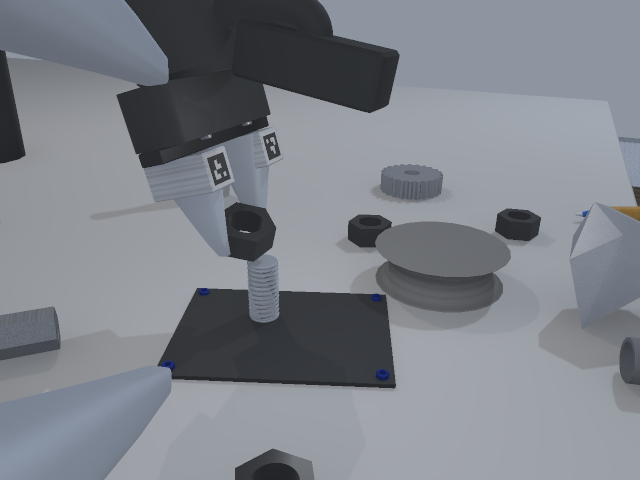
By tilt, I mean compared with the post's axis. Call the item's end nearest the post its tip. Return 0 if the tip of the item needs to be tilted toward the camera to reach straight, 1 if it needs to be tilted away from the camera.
0
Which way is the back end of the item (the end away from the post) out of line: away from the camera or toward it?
Toward it
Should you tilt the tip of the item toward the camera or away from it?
toward
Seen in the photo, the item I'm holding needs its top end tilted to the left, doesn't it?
Yes
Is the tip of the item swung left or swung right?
It's swung left.
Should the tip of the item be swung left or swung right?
It should be swung right.
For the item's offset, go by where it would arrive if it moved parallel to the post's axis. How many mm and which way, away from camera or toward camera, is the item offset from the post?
4.7 mm away from the camera.
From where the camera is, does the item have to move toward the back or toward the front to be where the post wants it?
front
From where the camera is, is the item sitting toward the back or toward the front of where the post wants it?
back
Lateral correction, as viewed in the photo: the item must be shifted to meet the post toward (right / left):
Right
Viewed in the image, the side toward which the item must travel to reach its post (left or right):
Right
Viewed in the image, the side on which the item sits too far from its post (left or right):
Left
